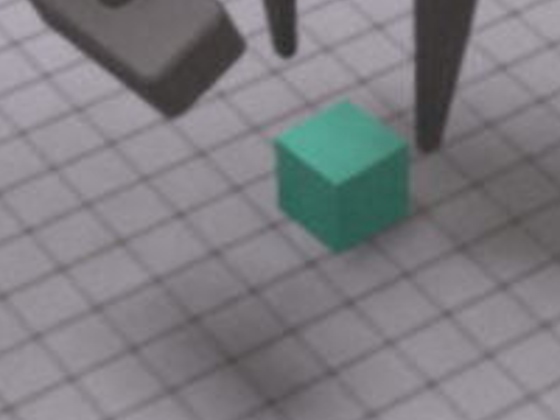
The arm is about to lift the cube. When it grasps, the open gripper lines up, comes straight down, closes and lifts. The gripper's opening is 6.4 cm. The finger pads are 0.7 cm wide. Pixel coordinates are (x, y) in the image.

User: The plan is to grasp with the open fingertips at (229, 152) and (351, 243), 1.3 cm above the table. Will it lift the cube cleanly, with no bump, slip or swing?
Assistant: No.
